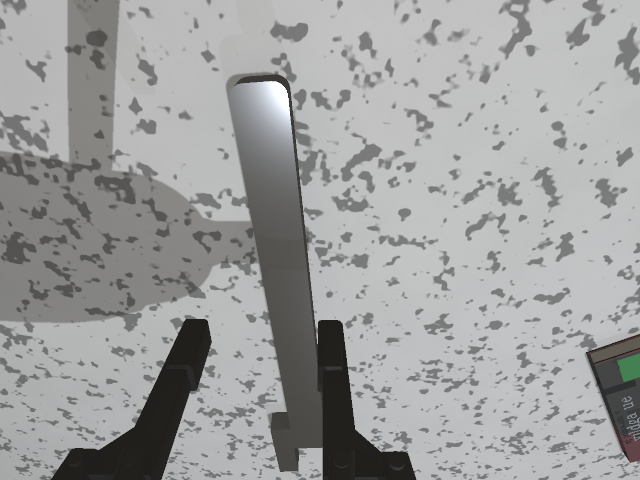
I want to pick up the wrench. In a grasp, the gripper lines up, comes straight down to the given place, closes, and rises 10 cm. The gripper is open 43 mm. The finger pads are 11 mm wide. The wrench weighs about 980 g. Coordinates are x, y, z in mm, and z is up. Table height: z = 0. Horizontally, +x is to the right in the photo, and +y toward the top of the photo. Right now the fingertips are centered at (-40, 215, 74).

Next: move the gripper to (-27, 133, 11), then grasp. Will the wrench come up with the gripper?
Yes

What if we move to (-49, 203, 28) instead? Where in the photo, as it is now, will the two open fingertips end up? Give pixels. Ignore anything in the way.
(216, 281) and (300, 281)

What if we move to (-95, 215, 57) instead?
(92, 301) and (190, 302)

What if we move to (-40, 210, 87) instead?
(203, 365) and (317, 366)

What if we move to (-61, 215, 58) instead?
(169, 303) and (268, 304)
